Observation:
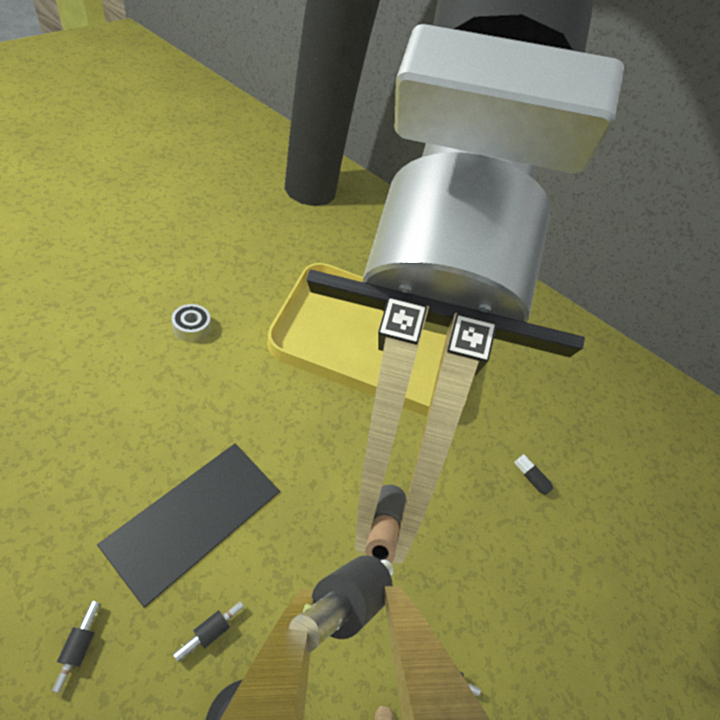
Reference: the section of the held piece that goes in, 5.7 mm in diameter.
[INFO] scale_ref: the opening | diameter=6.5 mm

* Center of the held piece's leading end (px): (385, 568)
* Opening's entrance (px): (380, 552)
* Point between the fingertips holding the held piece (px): (350, 595)
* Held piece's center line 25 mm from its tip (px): (356, 592)
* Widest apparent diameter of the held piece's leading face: 18 px
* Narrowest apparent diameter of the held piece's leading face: 16 px
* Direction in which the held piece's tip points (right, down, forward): [0.38, 0.12, 0.92]
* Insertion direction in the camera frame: [0.16, -0.22, 0.96]
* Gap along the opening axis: 17 mm
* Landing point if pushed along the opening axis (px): (390, 539)

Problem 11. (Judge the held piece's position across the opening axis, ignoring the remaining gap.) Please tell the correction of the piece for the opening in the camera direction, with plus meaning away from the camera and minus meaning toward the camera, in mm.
+6 mm

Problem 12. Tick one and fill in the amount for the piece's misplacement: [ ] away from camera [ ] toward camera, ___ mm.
Toward camera, 6 mm

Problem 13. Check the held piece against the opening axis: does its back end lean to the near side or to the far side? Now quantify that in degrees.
17° to the near side

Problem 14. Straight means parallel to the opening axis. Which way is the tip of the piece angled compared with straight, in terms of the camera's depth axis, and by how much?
Away from the camera, 17°

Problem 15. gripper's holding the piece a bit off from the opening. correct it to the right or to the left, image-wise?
to the left

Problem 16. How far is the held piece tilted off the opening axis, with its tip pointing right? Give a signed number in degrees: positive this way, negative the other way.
17
